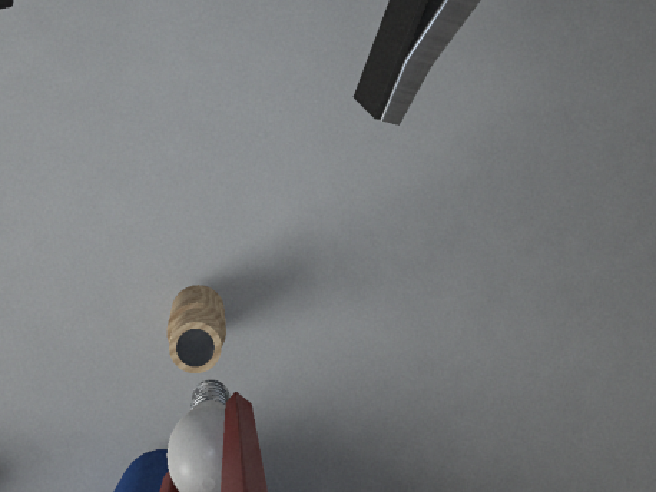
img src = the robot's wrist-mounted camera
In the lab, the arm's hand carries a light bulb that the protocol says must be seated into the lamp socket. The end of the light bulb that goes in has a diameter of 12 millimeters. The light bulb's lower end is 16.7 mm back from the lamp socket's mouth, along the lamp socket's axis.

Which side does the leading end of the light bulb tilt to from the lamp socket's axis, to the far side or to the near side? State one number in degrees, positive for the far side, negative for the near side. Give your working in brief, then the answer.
If it were straight, the light bulb would be seen about 29° from end-on
It's seen about 30° from end-on
Its rear end leans 30 - 29 = 1° to the far side, so its leading end points to the near side
Answer: -1
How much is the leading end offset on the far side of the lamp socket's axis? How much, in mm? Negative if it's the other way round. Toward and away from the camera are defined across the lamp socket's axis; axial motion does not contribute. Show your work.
Leading end at (211, 397), lamp socket at (195, 347)
Gap along the axis ≈ 16.7 mm
Pushed straight in, it lands at (211, 370)
Its miss has a component of 22.6 px to the far side
Scale that way ≈ 2.88 px/mm
Offset = 22.6 / 2.88 = 7.8 mm
Answer: 7.8
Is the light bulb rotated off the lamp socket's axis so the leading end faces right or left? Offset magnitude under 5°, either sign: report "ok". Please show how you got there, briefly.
Leading end at (211, 397)
30 mm back along its center line: (209, 465)
If it were straight, that would be at (211, 463)
The difference has a component of 1.8 px left
At about 4.06 px/mm, that's 1.8 / 4.06 = 0.4 mm
Its rear end leans asin(0.4 / 30) = 1° that way, so its leading end points right
Answer: ok
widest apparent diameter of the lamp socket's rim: 39 px
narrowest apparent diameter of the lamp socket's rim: 38 px
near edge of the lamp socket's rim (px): (196, 328)
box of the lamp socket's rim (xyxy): [176, 328, 214, 366]
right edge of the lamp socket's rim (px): (214, 348)
